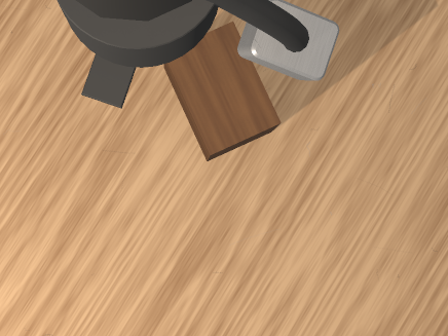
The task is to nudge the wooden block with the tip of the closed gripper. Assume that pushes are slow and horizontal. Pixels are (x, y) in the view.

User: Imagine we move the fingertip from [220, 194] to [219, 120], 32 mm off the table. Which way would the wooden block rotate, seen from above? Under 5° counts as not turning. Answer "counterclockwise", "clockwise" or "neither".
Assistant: neither
